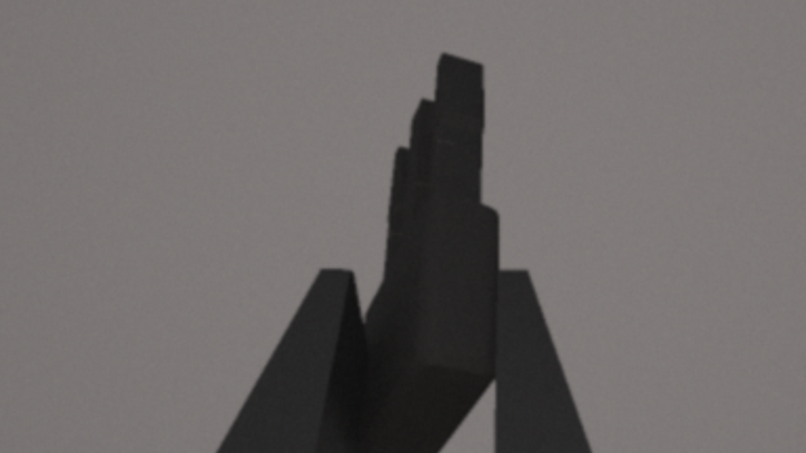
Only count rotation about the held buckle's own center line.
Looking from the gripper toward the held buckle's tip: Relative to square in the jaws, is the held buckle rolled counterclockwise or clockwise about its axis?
clockwise
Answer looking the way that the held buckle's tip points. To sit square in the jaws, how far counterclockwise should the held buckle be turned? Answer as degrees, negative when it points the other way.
22
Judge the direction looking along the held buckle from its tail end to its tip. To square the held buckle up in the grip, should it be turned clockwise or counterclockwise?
counterclockwise
